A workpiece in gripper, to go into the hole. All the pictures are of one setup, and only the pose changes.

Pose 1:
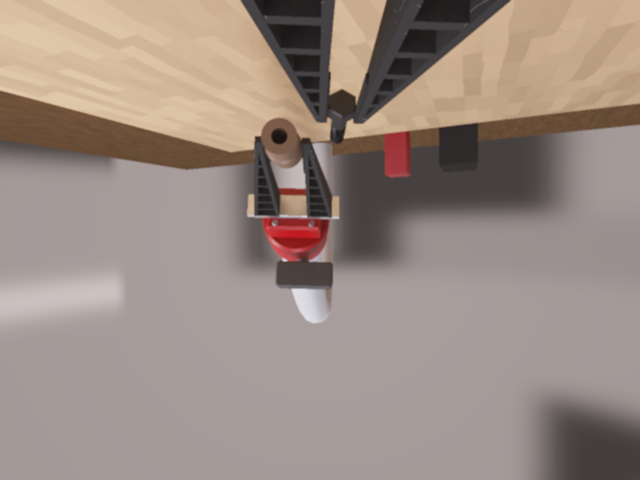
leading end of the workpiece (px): (336, 137)

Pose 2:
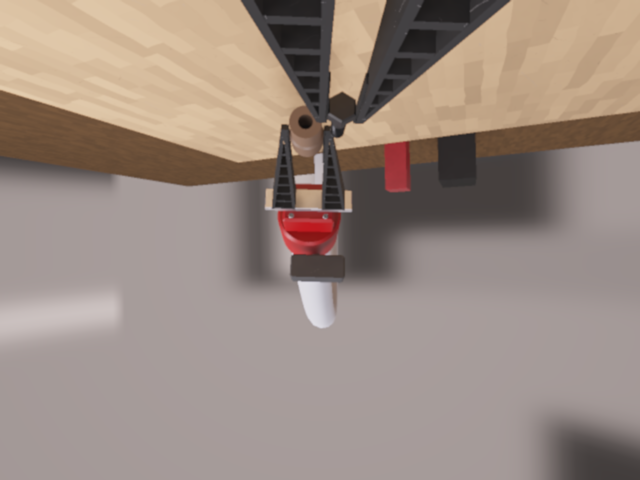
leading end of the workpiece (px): (337, 131)

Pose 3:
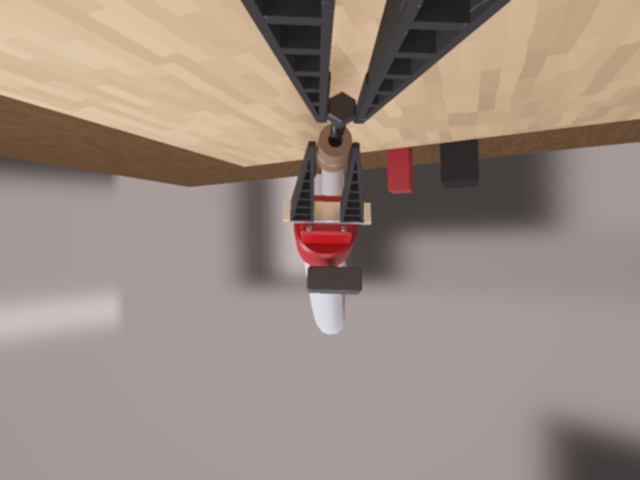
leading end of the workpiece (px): (337, 131)

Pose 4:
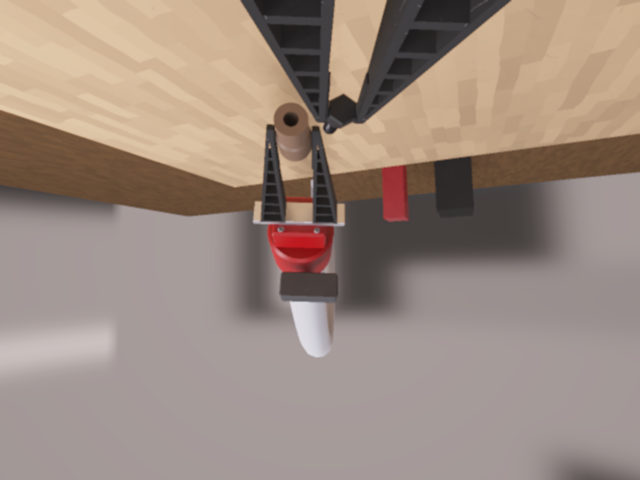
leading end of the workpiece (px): (329, 127)

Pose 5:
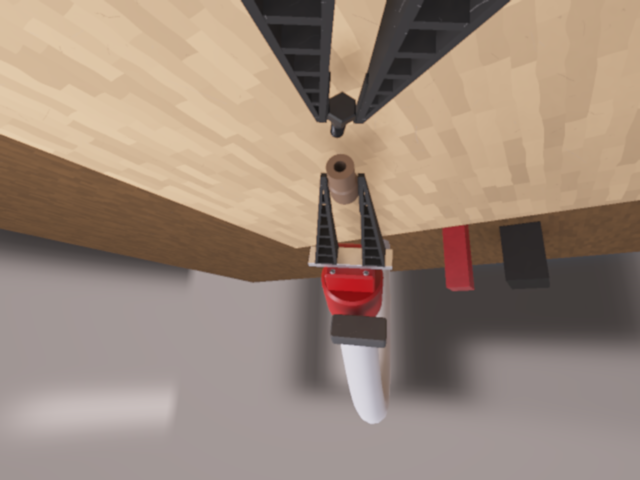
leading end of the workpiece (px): (337, 131)

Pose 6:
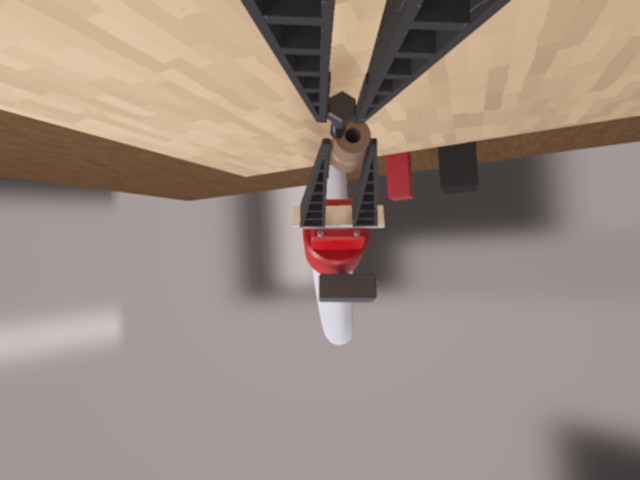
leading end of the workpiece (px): (337, 132)

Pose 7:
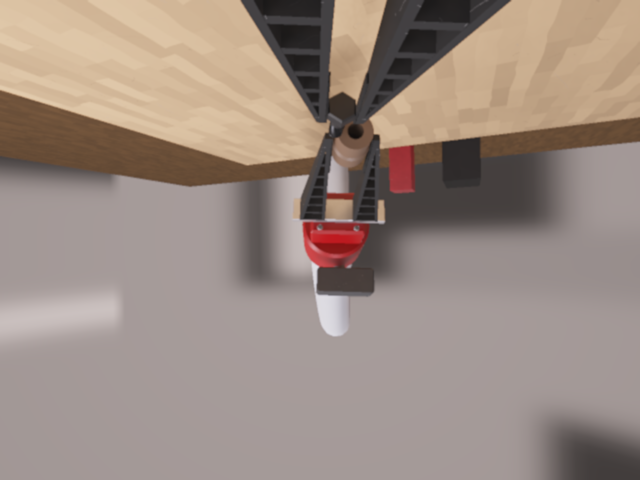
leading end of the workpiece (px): (335, 131)

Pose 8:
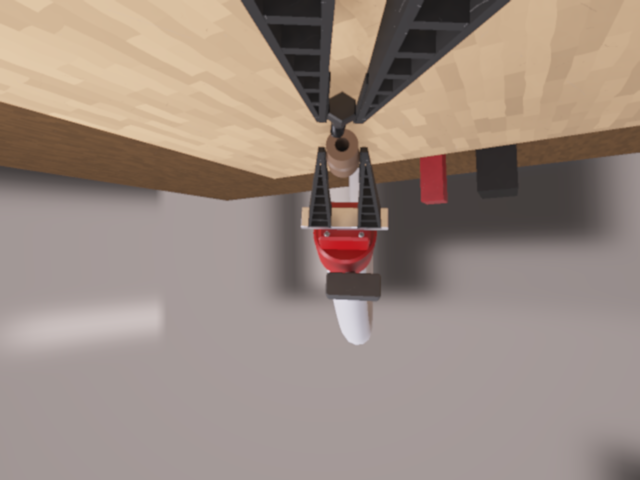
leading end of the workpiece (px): (337, 131)
